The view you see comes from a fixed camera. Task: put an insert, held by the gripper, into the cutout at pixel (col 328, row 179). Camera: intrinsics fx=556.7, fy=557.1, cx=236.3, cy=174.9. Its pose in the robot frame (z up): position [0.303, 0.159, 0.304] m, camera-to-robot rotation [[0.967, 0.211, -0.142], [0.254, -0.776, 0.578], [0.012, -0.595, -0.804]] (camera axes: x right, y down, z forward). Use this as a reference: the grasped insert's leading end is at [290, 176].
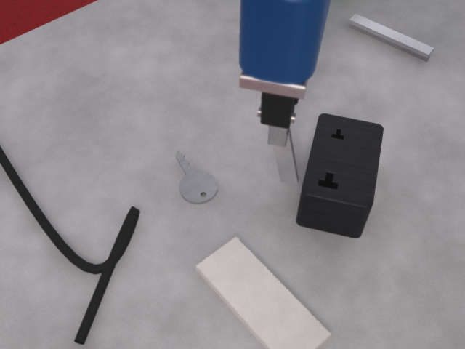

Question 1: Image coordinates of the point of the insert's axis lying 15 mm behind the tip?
[288, 161]
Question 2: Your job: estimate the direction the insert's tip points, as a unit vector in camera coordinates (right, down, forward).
[0.18, 0.54, 0.82]
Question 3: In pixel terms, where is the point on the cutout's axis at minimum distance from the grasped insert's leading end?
[329, 175]
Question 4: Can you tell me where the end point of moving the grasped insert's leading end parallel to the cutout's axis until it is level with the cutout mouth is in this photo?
[290, 179]
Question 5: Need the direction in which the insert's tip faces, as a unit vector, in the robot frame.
[0.18, 0.10, -0.98]
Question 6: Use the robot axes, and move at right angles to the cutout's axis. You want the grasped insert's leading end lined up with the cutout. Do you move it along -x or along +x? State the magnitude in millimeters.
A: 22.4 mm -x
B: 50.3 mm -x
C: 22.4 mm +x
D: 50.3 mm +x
C
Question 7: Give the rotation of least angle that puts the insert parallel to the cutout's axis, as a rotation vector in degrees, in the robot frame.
[-6, 10, 0]
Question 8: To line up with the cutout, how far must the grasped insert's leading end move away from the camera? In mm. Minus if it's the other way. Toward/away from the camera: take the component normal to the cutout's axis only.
+5.8
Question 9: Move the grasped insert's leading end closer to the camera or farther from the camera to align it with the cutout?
farther
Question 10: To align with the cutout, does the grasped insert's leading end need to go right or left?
right
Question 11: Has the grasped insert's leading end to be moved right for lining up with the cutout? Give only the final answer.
yes
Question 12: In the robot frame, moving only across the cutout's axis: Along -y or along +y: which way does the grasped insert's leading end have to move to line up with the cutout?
+y
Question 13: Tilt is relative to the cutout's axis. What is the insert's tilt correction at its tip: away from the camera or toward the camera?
The tip needs 5° toward the camera.
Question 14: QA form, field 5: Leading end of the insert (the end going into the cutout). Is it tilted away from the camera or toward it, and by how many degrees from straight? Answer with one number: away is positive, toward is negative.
5°
